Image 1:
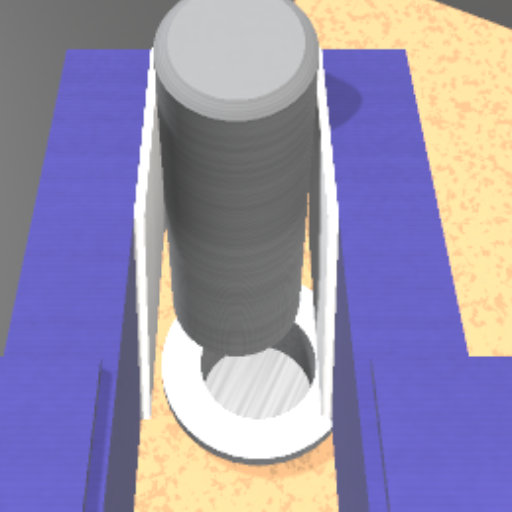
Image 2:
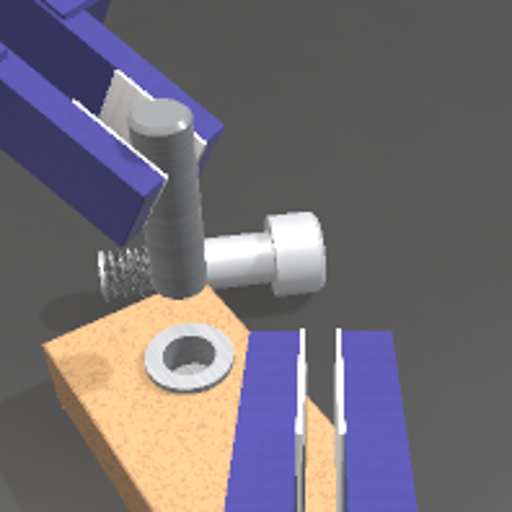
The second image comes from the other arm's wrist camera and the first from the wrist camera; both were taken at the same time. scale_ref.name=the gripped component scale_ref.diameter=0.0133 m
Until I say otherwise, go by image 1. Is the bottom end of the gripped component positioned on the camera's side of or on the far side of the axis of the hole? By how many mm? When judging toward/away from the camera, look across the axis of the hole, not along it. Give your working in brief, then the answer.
Image 1: bottom at (236, 300), hole at (258, 363)
Image 2: bottom at (180, 283), hole at (189, 354)
Let g be the gap along the axis, d the offset away from image 1's camera, and s the offset to the right in image 1
s ≈ -2.5 mm
In image 1 it looks 6.3 mm out along the axis: 0.38 g + 0.92 d + 0.02 s = 6.3
In image 2 it looks 17.3 mm out along the axis: 0.68 g - 0.49 d - 0.55 s = 17.3
Solving: g = 21.9 mm, d = -2.1 mm
Answer: 2.1 mm to the camera's side
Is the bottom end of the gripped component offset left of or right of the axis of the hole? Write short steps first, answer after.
Bottom at (236, 300), hole at (258, 363)
Gap along the axis ≈ 21.9 mm
Pushed straight in, it lands at (236, 380)
Its miss has a component of 21.7 px left
Scale that way ≈ 8.53 px/mm
Offset = 21.7 / 8.53 = 2.5 mm
Answer: left
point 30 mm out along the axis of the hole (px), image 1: (261, 246)
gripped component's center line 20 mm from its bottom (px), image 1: (236, 210)
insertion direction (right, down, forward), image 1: [0.00, 0.60, 0.80]
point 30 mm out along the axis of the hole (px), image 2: (178, 268)
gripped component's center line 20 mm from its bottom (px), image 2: (172, 219)
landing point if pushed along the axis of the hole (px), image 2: (187, 345)
